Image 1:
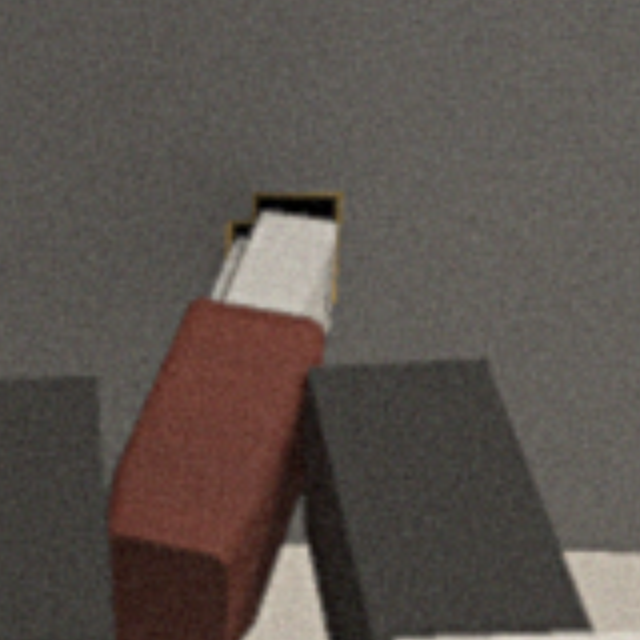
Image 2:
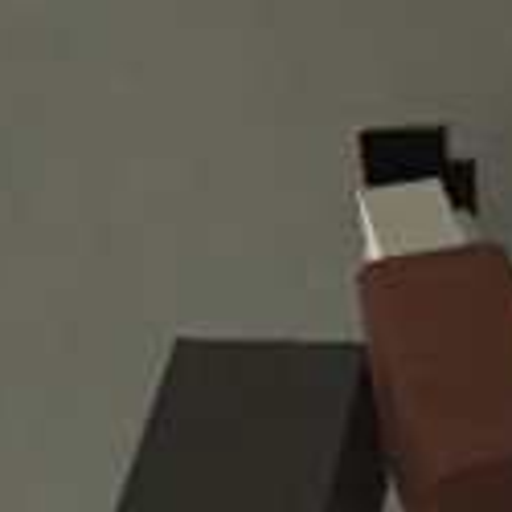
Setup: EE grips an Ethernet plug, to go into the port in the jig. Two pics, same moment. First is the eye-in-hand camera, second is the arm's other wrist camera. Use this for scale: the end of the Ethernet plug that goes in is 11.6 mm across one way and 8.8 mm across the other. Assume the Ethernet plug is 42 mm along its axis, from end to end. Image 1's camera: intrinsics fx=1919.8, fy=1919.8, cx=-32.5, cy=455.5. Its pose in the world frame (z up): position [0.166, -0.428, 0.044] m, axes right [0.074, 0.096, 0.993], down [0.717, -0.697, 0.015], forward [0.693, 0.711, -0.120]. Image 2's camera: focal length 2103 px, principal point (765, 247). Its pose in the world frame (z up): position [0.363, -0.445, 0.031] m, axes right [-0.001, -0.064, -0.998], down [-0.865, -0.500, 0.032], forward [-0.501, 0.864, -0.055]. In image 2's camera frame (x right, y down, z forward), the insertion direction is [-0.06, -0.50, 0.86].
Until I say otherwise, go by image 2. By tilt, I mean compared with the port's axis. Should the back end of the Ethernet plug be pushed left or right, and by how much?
Left, 15°
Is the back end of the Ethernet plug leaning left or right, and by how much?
Right, 15°
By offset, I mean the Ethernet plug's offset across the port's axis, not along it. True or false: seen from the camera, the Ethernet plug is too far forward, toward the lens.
False
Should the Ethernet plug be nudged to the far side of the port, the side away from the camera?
No
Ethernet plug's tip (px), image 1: (297, 268)
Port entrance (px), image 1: (294, 249)
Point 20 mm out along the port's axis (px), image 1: (300, 395)
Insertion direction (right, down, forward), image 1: [0.10, -0.70, 0.71]
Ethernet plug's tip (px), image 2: (404, 243)
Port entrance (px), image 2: (407, 191)
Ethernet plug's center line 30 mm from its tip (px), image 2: (479, 439)
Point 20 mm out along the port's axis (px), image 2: (386, 313)
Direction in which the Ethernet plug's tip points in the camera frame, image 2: [-0.32, -0.48, 0.82]
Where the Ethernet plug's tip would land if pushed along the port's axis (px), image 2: (409, 212)
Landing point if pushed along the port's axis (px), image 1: (296, 230)
